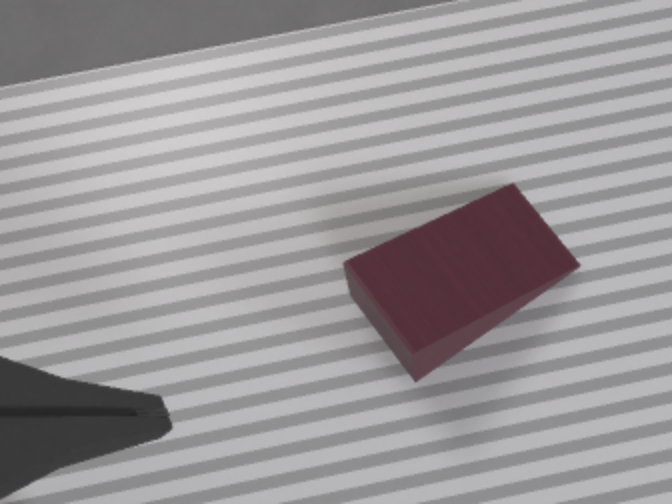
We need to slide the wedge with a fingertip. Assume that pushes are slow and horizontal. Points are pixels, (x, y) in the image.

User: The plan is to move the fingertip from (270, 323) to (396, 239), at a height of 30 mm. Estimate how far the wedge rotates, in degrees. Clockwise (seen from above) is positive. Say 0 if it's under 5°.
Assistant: 25
